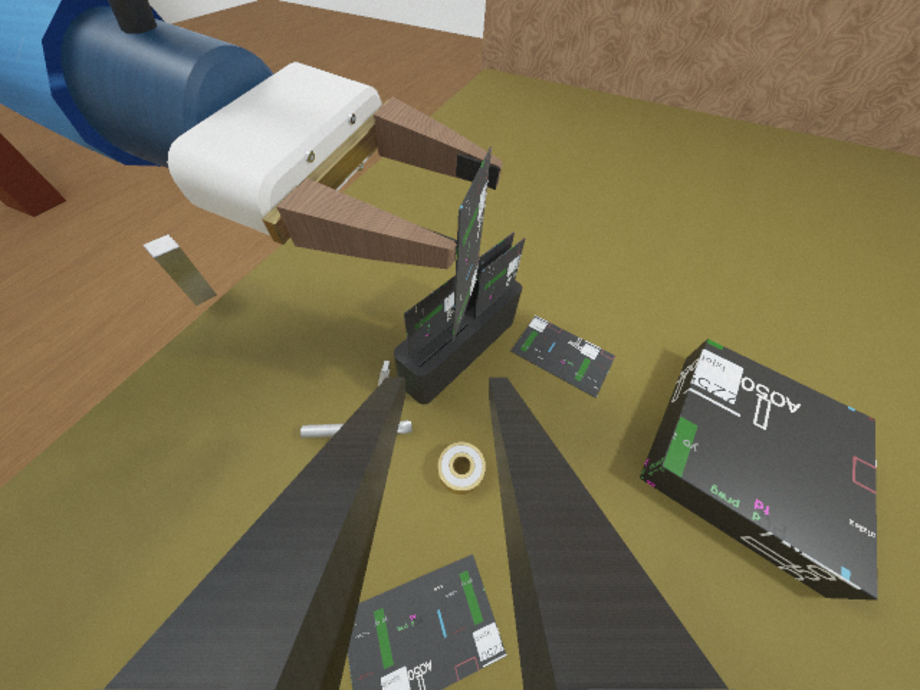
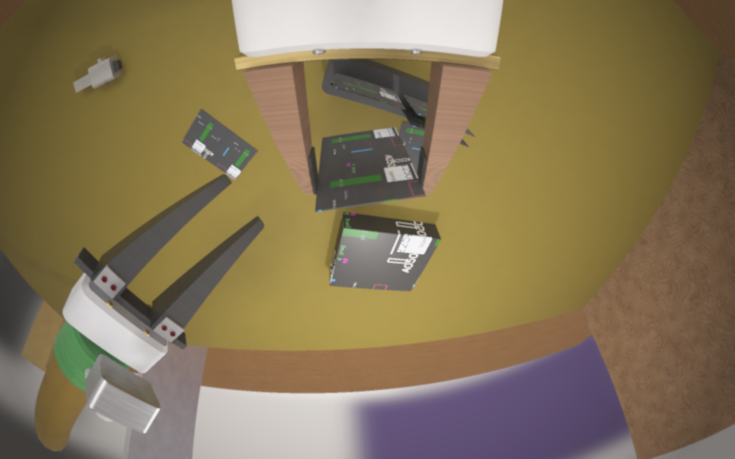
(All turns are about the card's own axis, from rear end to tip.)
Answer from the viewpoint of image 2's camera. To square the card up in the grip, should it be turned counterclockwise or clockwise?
Clockwise
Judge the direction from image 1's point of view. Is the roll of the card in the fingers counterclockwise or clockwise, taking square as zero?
Counterclockwise
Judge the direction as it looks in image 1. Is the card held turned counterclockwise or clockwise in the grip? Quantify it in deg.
Counterclockwise, 6°
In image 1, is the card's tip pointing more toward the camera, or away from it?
Away
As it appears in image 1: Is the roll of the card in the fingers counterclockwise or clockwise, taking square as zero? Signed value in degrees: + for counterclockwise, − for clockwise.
+6
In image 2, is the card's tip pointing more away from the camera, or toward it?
Away
